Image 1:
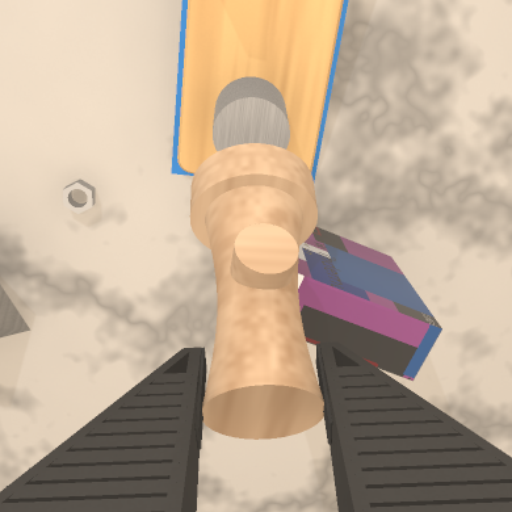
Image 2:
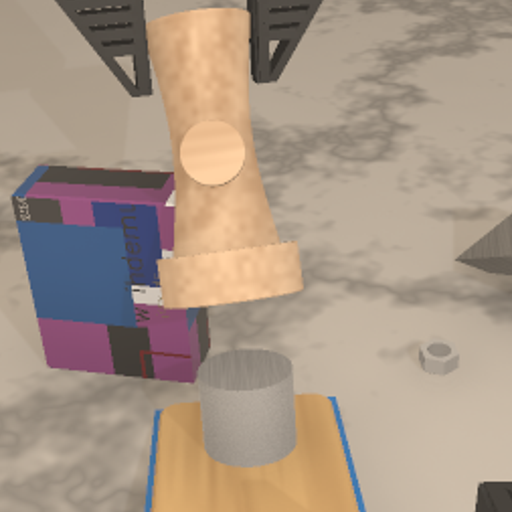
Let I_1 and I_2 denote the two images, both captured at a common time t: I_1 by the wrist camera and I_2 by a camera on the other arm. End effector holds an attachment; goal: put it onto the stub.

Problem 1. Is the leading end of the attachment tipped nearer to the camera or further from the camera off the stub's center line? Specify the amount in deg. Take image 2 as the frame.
Nearer, 18.5°
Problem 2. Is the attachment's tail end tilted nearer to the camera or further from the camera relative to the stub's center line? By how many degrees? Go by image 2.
Further, 18.5°
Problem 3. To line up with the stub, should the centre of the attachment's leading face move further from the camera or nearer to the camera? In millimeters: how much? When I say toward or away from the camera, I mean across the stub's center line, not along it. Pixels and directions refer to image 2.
Nearer, 10 mm
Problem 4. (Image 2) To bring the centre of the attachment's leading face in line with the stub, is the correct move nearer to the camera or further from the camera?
Nearer
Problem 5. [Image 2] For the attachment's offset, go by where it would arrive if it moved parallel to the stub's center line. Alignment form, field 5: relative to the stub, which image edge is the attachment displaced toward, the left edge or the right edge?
Left edge
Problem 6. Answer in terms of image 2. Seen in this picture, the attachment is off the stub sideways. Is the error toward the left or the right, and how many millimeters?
Toward the left, 1 mm
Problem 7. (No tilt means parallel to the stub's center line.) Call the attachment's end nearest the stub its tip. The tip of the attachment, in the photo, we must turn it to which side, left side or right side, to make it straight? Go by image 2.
left
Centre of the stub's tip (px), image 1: [251, 134]
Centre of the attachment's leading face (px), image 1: [252, 188]
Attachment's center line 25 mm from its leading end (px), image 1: [255, 258]
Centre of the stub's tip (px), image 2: [244, 369]
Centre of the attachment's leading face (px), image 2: [233, 298]
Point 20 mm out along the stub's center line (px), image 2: [239, 291]
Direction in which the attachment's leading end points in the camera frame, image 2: [0.14, 0.99, 0.06]
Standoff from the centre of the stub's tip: 14 mm
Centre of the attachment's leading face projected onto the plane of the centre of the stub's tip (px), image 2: [237, 351]
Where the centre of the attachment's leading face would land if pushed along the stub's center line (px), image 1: [251, 167]
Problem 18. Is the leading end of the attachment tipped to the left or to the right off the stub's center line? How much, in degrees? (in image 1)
Left, 0.5°
